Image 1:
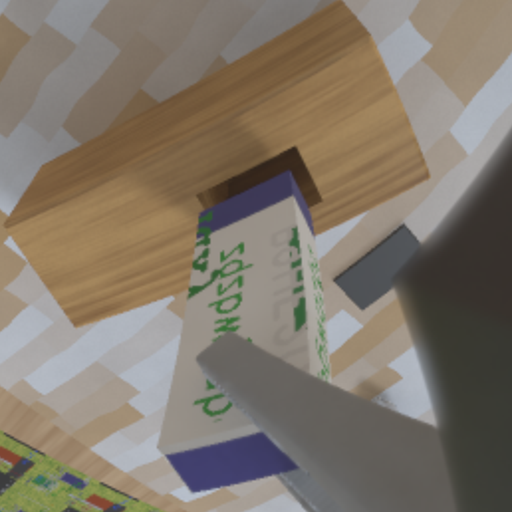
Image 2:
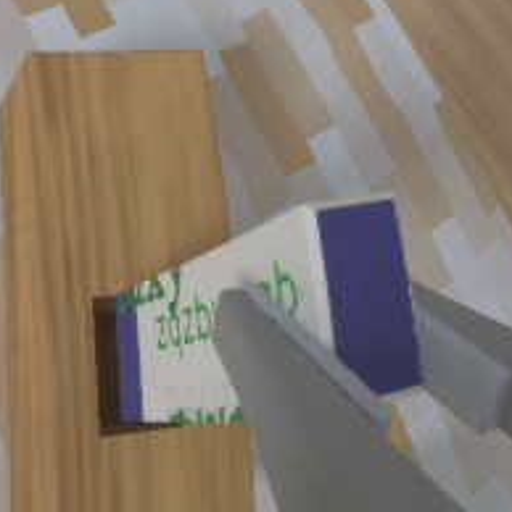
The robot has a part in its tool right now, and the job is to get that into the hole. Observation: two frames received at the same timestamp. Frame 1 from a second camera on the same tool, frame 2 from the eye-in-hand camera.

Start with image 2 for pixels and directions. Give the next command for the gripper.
It's lined up and straight, so slide it straight in.
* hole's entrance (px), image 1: (259, 198)
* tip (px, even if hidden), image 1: (255, 211)
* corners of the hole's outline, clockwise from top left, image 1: (195, 194), (296, 145), (323, 201), (224, 246)
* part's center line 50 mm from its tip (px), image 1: (253, 373)
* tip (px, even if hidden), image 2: (150, 354)
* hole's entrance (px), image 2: (138, 362)
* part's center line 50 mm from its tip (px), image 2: (290, 322)
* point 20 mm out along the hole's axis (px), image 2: (181, 355)
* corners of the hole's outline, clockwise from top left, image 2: (91, 297), (174, 289), (184, 426), (99, 437)
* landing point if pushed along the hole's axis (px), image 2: (140, 356)
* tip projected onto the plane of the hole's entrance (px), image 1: (254, 199)
